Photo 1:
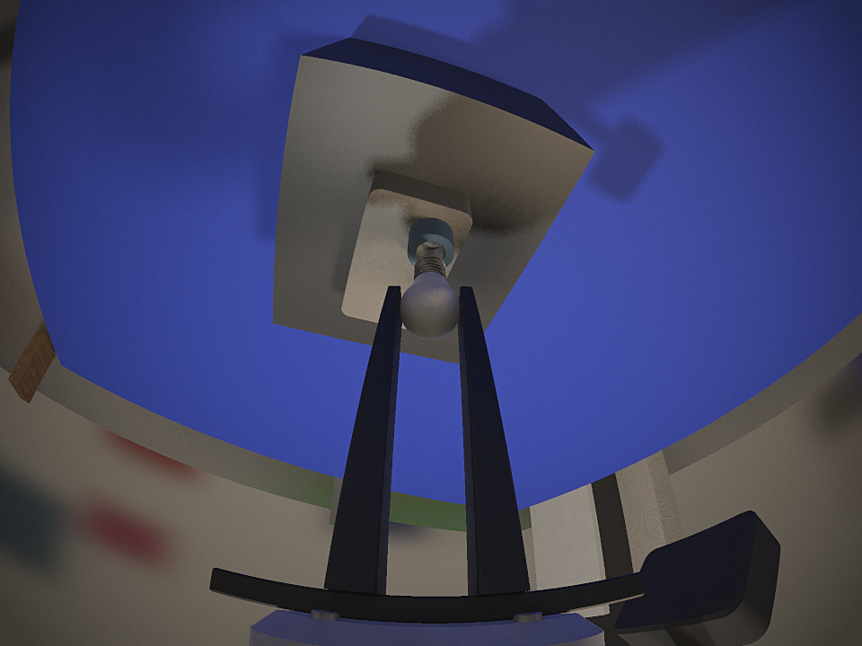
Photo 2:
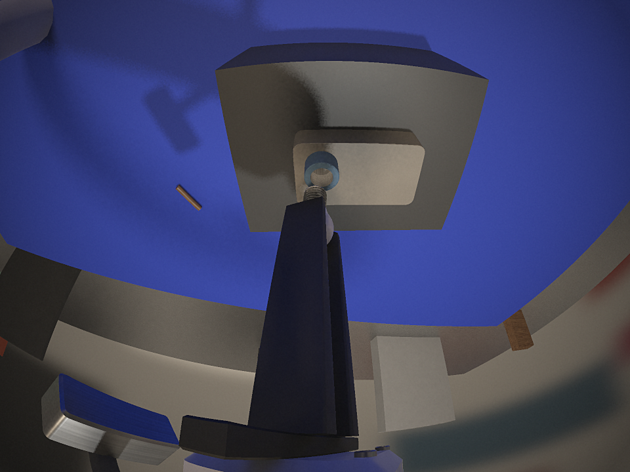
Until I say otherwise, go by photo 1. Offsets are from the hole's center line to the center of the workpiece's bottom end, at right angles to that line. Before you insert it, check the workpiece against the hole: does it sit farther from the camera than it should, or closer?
Closer
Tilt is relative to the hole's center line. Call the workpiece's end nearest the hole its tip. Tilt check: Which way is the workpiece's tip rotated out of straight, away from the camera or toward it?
The tip is rotated 4.3° away from the camera.
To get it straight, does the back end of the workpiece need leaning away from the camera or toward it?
Away from the camera
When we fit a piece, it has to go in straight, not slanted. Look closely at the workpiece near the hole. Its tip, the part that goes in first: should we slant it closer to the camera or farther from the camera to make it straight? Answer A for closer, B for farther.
A
